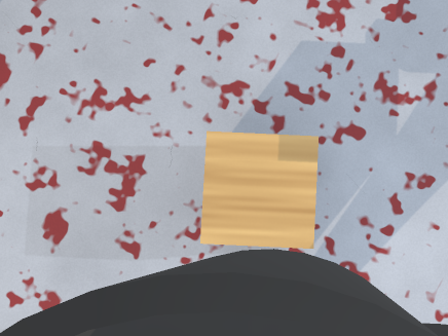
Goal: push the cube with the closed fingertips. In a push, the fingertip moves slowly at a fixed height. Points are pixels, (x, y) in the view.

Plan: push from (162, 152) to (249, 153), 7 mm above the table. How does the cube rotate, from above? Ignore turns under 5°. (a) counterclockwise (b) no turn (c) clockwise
c
